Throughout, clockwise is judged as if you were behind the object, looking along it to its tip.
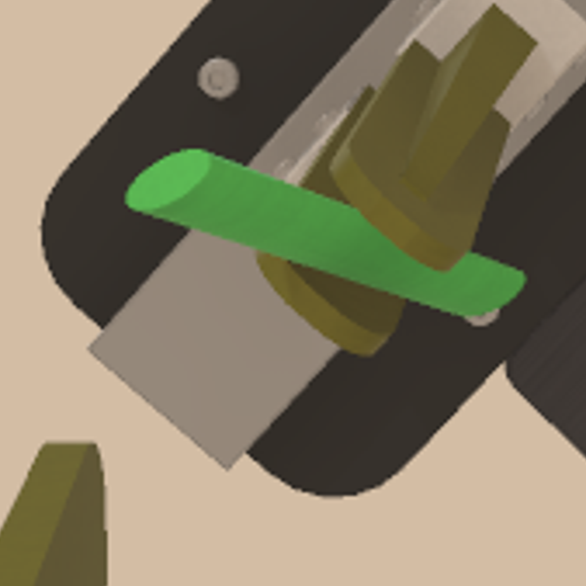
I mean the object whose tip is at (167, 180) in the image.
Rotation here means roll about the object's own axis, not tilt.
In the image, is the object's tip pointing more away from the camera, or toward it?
Toward
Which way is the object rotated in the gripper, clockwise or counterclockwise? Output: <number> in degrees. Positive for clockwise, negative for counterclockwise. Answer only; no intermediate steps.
-23
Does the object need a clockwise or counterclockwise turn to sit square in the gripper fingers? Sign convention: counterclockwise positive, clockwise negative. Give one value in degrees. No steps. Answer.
-23
